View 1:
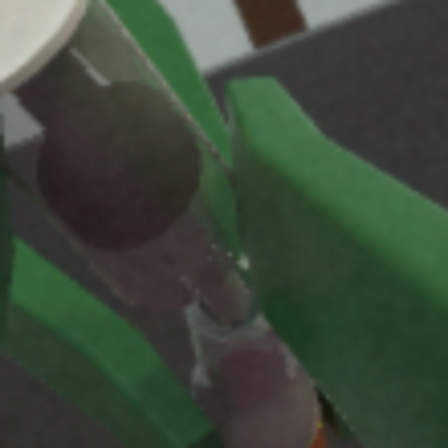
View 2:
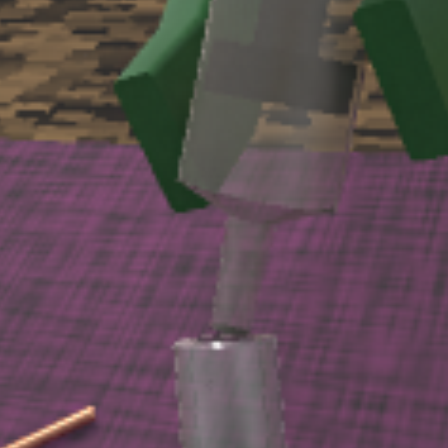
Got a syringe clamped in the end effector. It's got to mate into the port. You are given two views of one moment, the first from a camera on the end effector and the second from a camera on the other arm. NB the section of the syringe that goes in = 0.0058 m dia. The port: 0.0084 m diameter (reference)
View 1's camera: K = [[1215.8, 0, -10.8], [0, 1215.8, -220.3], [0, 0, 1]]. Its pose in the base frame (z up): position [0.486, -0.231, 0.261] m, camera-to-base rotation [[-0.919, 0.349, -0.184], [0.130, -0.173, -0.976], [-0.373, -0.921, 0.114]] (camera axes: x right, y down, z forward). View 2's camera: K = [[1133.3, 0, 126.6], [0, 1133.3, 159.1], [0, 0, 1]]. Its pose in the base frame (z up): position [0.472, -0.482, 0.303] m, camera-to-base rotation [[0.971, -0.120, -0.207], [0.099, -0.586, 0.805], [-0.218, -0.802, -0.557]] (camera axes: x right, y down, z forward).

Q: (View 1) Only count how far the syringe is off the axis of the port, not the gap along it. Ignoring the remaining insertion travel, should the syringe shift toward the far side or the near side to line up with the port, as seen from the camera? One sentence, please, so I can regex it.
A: It should shift toward the far side.

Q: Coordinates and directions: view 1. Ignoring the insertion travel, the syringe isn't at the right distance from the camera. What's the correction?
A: Move it farther from the camera.

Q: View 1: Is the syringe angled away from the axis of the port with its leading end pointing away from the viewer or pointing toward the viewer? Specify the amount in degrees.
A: 0 degrees

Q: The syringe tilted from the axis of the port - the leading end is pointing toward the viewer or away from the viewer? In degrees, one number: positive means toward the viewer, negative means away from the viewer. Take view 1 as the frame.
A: 0

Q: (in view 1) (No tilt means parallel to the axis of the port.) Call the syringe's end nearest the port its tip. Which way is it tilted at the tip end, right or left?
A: right

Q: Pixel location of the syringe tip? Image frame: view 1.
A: x=233, y=303

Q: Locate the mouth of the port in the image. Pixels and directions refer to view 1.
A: x=232, y=295

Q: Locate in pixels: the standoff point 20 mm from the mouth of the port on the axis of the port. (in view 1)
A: x=210, y=193

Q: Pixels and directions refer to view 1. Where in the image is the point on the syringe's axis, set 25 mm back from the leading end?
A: x=141, y=191

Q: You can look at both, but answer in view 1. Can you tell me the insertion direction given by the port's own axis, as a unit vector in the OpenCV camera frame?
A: [0.23, 0.81, 0.54]

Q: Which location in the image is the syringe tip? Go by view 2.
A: x=229, y=330

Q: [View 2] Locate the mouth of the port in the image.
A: x=224, y=338

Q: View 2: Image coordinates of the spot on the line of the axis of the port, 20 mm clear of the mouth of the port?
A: x=210, y=171

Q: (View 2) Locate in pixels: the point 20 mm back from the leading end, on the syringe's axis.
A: x=262, y=166

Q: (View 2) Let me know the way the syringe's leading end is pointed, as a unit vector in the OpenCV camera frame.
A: [-0.18, 0.98, 0.08]

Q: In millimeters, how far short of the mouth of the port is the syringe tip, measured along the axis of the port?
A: 1 mm

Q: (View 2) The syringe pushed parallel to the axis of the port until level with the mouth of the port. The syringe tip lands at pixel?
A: x=230, y=337

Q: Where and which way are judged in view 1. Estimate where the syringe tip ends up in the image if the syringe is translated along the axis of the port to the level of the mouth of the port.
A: x=234, y=307

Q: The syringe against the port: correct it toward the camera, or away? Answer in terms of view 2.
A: toward the camera

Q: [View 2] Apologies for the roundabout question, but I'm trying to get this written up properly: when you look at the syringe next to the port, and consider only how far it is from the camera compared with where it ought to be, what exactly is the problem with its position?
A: It's too far from the camera
